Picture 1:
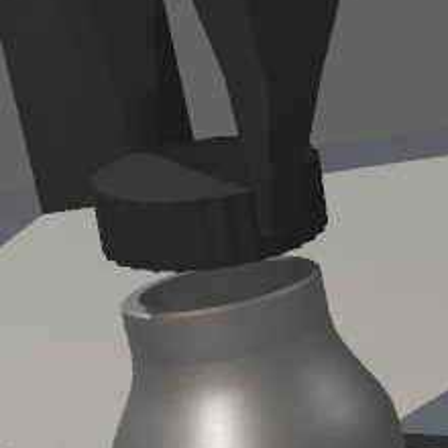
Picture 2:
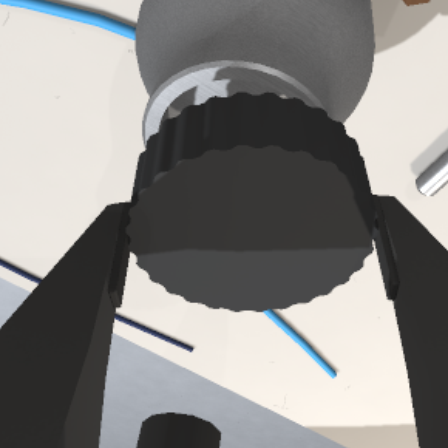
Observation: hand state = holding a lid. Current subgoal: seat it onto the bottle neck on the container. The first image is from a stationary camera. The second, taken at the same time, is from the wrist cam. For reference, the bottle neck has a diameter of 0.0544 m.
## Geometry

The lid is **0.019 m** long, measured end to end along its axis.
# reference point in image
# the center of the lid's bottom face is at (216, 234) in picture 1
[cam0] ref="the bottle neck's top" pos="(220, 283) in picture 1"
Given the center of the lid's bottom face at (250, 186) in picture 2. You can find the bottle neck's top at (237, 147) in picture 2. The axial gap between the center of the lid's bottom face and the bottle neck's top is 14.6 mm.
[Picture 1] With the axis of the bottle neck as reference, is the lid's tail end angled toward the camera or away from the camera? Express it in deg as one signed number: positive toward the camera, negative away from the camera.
6
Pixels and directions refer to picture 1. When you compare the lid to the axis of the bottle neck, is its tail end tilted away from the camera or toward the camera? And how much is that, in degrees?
6 deg toward
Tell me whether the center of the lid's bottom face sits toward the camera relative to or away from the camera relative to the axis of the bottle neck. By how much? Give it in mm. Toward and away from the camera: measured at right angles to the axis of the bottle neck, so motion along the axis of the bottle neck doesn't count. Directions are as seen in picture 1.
5 mm toward
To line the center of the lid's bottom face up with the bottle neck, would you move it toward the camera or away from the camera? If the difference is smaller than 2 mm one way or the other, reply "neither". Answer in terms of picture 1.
Away
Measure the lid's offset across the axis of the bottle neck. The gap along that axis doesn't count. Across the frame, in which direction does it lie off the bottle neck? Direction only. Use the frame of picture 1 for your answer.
right
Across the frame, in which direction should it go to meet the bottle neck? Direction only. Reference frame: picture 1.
left
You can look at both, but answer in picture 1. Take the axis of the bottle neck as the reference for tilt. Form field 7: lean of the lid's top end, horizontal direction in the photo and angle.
Right, 3°
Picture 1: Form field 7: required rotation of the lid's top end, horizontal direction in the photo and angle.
Left, 3°
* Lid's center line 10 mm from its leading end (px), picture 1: (210, 198)
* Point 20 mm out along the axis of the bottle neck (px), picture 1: (205, 212)
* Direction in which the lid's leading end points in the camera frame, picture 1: [0.06, 0.93, 0.36]
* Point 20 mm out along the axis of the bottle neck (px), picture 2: (227, 197)
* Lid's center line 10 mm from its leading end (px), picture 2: (251, 214)
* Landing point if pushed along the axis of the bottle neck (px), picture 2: (255, 150)
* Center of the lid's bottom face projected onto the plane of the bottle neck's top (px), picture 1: (227, 286)
